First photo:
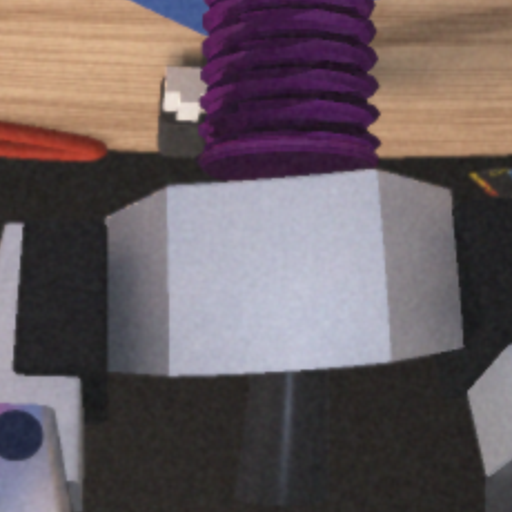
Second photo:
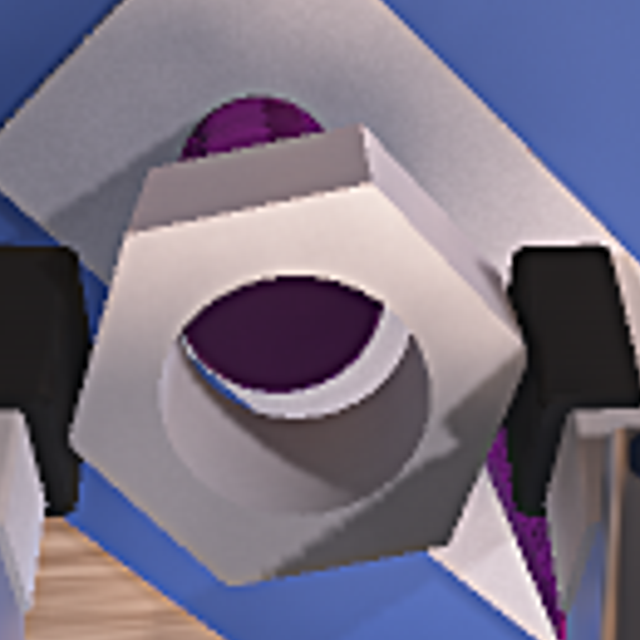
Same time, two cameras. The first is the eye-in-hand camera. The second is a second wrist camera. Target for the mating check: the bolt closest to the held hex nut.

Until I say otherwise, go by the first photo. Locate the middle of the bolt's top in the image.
(288, 170)
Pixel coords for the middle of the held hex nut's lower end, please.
(277, 206)
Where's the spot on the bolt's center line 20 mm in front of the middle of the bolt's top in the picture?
(282, 358)
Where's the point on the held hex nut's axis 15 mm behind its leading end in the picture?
(283, 346)
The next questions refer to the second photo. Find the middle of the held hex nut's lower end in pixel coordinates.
(295, 314)
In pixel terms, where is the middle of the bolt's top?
(280, 302)
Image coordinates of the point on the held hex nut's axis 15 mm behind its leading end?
(295, 389)
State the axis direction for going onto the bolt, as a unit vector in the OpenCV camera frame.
[-0.08, -0.27, 0.96]
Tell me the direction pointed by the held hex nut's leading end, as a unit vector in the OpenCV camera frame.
[0.00, -0.28, 0.96]
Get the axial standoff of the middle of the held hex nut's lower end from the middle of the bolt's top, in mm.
3.8 mm
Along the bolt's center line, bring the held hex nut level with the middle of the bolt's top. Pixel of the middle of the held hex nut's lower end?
(292, 297)
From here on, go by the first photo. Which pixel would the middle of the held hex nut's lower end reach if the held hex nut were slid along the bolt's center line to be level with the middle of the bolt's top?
(278, 171)
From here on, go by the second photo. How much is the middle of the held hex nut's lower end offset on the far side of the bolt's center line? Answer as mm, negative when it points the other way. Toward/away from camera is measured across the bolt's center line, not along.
-0.3
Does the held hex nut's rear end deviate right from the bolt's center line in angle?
No
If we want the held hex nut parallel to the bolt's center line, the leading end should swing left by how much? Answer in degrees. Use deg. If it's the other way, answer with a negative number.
4.4
